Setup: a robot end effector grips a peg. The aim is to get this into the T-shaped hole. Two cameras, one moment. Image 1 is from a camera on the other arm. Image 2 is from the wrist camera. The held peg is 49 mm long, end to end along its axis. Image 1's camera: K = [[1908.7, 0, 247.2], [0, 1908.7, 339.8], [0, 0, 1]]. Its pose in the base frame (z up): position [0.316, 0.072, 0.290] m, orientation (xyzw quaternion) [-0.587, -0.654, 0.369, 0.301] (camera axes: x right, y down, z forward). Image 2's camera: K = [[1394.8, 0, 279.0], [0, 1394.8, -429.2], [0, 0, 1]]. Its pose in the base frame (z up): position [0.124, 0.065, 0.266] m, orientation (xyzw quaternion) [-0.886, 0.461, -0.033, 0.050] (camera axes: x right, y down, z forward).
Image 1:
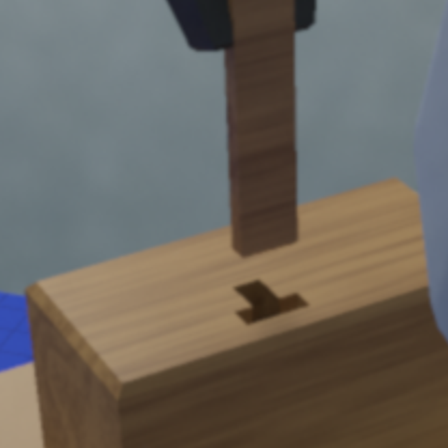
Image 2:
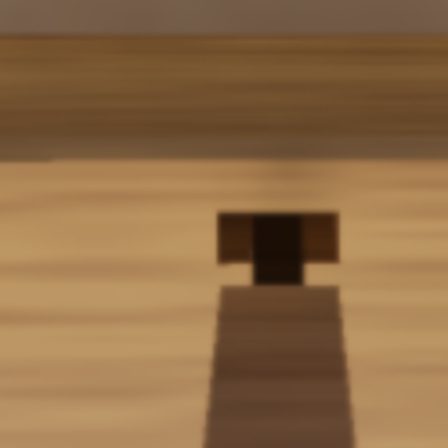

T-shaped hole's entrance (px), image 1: (262,299)
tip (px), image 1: (255,239)
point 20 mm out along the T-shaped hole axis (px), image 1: (257,174)
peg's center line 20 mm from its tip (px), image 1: (251,109)
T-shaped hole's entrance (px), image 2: (278,276)
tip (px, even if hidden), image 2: (279,344)
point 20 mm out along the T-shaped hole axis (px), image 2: (281,390)
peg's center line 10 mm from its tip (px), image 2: (279,407)
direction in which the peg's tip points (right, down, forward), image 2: [0.00, 0.12, 0.99]
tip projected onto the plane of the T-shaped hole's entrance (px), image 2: (278,296)
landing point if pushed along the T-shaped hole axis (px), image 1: (257,294)
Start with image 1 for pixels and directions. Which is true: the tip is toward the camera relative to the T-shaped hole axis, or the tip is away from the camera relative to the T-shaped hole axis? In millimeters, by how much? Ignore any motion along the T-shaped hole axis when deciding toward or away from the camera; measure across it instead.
1 mm away
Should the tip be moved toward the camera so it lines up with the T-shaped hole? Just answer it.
yes
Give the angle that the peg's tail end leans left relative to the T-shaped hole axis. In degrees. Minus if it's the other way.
-1
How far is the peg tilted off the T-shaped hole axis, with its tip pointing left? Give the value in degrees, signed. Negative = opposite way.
1
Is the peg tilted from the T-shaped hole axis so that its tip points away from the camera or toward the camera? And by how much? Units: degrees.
0°
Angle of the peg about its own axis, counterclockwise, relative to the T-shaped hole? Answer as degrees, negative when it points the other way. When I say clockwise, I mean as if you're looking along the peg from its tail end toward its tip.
0
